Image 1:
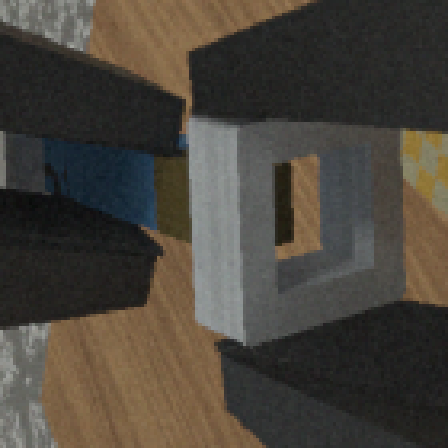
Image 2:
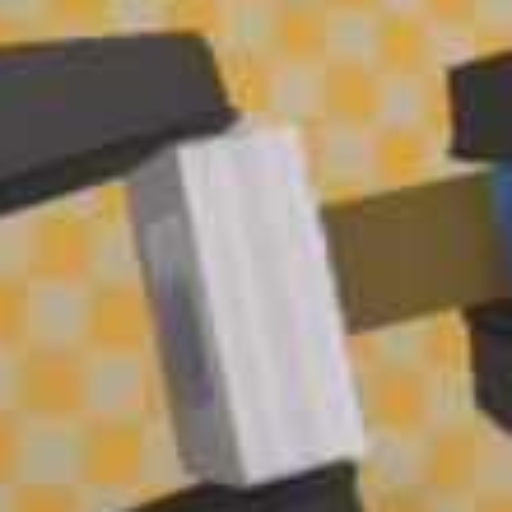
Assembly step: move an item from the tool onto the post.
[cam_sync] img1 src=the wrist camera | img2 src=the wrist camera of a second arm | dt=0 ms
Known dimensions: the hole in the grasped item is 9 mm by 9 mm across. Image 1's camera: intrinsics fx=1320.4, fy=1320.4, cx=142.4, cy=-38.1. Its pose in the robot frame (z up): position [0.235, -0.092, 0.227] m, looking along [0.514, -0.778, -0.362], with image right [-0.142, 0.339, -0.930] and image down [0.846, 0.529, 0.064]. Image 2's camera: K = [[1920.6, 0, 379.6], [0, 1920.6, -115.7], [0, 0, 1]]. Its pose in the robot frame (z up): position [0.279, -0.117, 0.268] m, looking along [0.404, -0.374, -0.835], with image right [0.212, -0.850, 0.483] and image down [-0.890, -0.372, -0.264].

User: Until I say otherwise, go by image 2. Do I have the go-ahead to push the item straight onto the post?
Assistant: Yes. It's lined up and straight, so push it straight on.

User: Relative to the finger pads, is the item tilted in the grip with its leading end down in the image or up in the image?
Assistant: Down

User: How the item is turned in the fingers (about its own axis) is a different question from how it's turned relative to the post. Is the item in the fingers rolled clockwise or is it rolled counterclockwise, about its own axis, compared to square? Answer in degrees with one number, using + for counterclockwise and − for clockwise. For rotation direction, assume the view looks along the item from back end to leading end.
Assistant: 0
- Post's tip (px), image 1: (261, 209)
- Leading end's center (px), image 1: (272, 201)
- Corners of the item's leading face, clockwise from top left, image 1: (184, 114), (345, 85), (351, 279), (193, 325)
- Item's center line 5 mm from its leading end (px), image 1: (317, 214)
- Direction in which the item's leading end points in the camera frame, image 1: [-0.56, -0.04, 0.83]
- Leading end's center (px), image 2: (295, 290)
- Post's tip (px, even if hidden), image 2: (301, 278)
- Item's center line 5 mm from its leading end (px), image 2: (195, 314)
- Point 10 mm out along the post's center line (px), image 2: (95, 327)
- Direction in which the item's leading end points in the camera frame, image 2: [0.93, -0.16, 0.33]
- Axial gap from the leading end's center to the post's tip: 0.2 mm
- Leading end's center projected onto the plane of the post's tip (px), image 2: (298, 289)
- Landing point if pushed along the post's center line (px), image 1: (270, 200)

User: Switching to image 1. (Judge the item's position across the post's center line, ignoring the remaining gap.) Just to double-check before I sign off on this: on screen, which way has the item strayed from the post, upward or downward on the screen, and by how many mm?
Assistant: Upward, 0.8 mm
